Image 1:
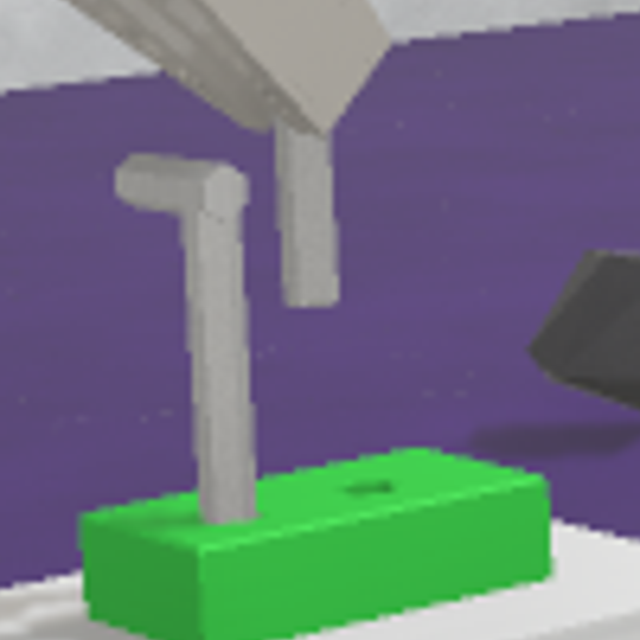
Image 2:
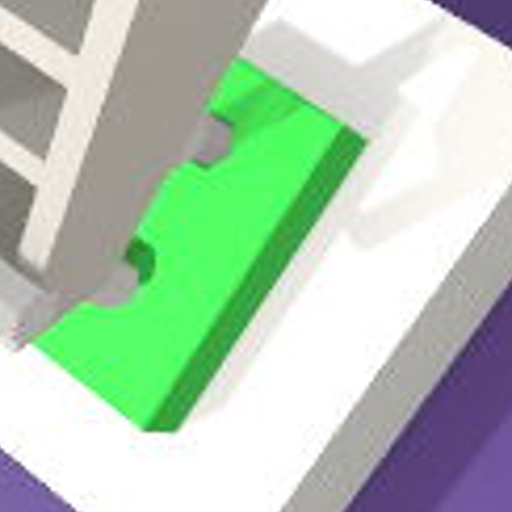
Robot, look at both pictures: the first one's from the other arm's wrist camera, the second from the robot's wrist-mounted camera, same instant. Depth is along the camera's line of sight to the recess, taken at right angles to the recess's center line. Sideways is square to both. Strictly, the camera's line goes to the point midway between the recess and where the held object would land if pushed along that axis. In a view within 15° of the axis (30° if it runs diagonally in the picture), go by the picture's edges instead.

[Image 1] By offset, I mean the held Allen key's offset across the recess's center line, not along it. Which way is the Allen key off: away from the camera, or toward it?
away
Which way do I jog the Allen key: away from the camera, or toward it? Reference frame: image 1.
toward
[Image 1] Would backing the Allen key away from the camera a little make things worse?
Yes
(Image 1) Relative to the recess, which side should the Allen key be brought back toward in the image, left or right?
Right
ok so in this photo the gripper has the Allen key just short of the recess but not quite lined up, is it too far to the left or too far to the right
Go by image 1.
too far to the left
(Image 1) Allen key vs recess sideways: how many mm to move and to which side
4.1 mm, right
